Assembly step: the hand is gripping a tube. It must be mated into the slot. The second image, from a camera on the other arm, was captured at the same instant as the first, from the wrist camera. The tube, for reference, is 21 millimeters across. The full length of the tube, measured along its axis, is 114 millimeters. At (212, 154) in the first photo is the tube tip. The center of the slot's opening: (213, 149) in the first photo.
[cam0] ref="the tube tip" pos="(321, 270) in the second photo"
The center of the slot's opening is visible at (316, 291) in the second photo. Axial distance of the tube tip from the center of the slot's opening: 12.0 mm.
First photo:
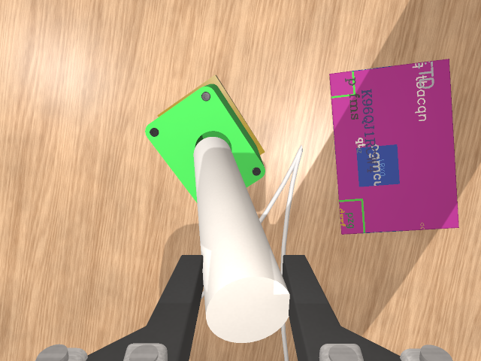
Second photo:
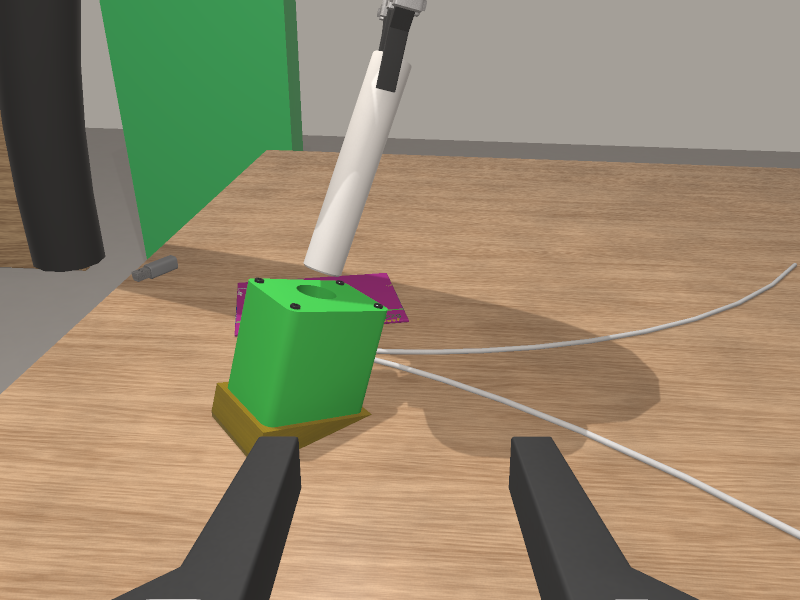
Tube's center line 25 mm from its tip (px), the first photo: (216, 171)
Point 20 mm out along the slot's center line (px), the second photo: (324, 256)
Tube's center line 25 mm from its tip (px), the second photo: (336, 226)
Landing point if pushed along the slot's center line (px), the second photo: (316, 291)
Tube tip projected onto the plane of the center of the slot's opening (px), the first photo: (213, 149)
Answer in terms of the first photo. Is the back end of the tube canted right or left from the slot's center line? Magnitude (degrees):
7° right
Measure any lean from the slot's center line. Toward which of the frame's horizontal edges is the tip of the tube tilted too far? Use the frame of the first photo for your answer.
Toward the top edge
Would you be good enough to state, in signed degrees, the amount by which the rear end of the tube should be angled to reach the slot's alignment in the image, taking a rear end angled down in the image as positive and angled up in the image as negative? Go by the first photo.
-6°
